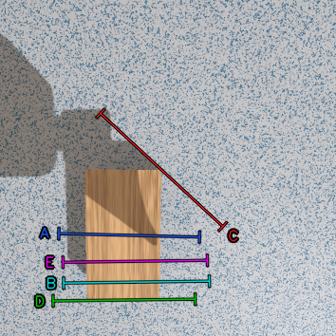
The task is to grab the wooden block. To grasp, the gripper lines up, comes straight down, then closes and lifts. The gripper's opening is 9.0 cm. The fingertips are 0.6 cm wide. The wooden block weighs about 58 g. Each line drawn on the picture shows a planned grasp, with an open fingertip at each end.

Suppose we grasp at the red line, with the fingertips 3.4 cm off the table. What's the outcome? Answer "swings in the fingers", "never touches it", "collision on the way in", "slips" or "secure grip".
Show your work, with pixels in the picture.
Open fingertips: (100, 113) and (222, 226)
Way in: clear.
Between the pads: nothing. They close 0.5 cm short of it.
Answer: never touches it
